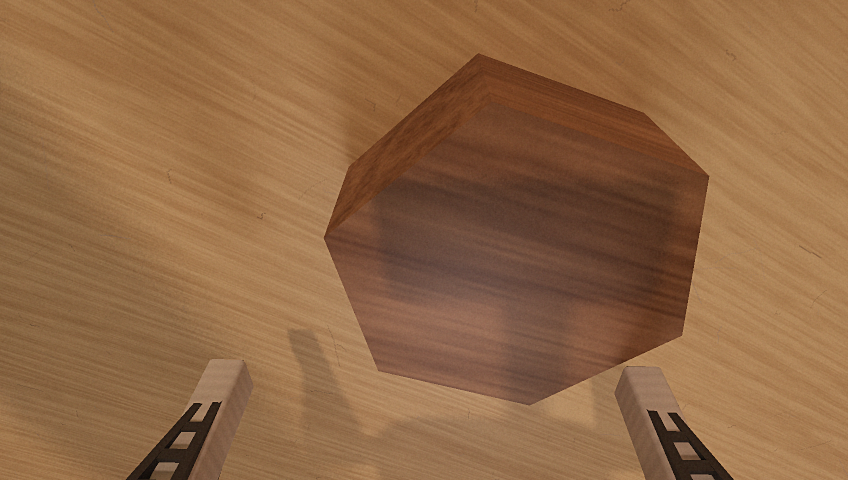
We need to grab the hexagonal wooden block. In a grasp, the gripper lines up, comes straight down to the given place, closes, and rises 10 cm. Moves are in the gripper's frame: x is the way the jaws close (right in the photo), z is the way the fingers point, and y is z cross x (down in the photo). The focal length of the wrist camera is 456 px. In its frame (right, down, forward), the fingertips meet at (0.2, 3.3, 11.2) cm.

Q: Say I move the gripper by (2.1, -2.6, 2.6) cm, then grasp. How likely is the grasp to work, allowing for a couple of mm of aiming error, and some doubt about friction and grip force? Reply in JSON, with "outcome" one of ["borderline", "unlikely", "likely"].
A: {"outcome": "likely"}
